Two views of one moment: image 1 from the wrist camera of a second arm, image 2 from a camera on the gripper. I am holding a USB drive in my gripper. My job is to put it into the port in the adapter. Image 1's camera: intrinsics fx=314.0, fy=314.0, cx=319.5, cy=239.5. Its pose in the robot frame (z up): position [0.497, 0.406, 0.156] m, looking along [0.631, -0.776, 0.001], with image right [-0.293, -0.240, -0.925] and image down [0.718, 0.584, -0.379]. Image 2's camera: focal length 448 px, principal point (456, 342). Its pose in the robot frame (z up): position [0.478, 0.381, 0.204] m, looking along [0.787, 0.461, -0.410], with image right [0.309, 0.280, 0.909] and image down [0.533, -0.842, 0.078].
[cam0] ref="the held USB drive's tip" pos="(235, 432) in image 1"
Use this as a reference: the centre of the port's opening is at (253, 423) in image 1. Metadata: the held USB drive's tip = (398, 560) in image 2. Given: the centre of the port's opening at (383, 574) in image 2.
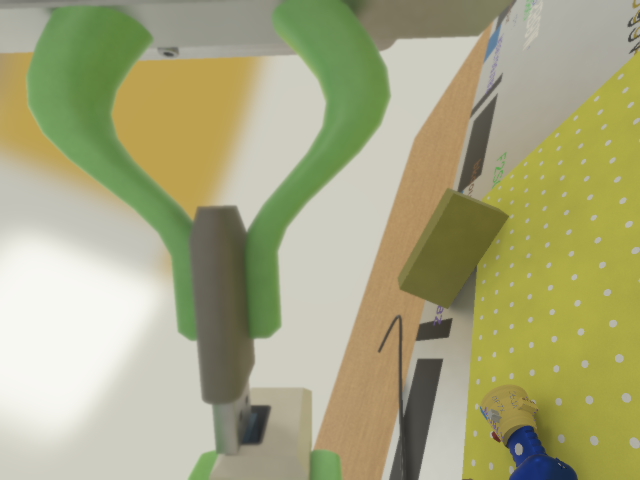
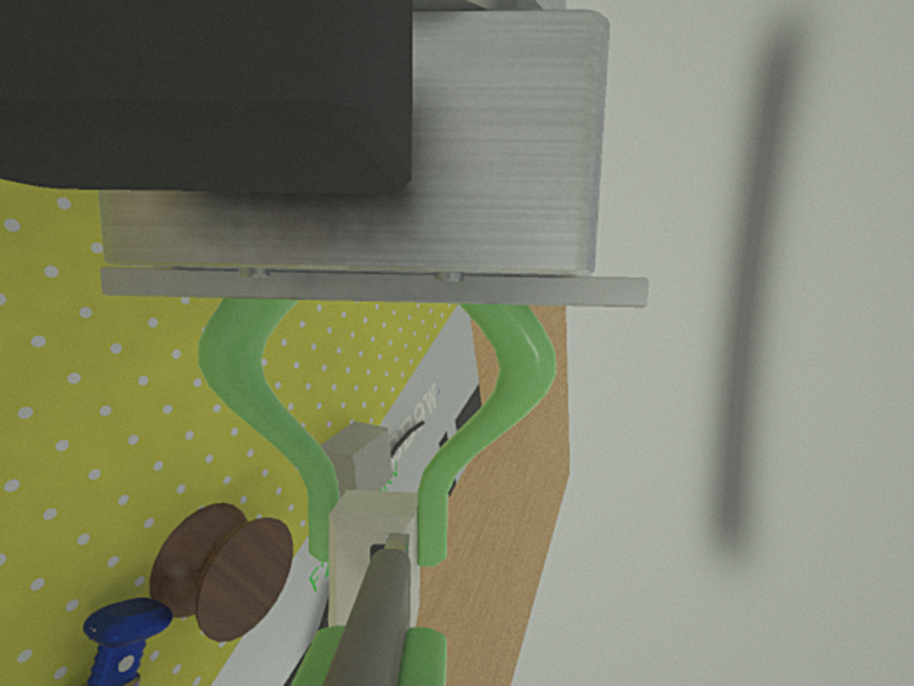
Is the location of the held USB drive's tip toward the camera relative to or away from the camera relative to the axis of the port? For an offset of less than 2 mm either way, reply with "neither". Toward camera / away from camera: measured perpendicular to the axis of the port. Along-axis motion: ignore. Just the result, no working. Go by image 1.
toward
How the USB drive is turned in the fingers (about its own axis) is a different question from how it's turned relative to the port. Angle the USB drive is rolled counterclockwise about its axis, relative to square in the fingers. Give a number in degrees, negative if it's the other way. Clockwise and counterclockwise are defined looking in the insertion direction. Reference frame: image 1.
0.0
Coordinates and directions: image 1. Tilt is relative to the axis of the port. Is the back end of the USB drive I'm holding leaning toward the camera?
Yes.
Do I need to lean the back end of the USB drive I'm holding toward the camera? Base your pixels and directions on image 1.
No.
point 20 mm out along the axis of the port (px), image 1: (252, 337)
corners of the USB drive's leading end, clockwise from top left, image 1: (232, 414), (251, 413), (238, 454), (215, 455)
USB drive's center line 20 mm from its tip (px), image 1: (228, 343)
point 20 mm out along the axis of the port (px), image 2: (360, 642)
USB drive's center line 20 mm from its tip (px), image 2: (383, 620)
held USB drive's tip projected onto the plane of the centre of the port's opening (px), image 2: (399, 559)
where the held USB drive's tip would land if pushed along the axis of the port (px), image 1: (235, 434)
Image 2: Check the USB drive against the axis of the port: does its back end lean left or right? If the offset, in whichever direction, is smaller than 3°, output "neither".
neither
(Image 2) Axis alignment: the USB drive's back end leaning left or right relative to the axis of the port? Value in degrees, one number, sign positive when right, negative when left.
1.4
